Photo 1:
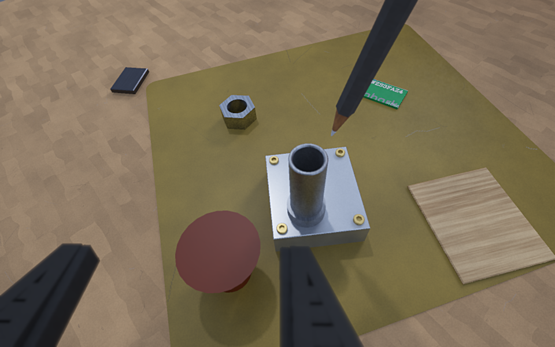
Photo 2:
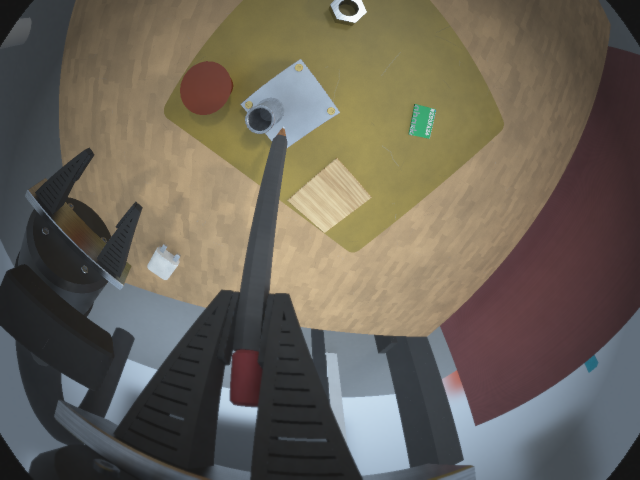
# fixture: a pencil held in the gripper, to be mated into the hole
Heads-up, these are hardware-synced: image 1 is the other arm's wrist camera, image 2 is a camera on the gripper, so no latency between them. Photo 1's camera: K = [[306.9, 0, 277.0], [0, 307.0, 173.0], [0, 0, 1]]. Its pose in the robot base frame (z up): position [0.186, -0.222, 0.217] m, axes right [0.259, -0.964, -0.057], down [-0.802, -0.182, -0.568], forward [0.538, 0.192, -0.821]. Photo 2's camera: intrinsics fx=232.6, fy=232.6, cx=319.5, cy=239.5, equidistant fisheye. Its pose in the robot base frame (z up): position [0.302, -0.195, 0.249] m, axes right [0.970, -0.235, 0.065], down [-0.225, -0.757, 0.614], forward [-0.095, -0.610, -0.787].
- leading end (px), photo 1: (331, 135)
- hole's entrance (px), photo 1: (308, 158)
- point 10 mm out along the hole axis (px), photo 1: (308, 144)
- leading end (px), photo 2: (283, 126)
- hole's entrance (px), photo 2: (259, 119)
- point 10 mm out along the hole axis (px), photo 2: (256, 122)
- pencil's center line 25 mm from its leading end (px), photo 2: (279, 145)
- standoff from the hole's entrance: 3 mm
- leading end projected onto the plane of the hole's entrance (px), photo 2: (284, 125)
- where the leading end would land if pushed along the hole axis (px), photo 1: (331, 140)
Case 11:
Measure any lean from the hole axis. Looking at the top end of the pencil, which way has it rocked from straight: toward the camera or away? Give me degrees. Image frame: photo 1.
Toward the camera, 6.0°
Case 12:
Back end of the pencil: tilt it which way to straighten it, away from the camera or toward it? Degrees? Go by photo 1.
Away from the camera, 6.0°
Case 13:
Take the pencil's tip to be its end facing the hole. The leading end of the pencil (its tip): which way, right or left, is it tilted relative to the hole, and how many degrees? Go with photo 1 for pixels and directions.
Left, 11.8°
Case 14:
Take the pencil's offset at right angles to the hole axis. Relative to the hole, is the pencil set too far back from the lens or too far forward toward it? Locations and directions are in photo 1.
Too far back from the lens, 12 mm.
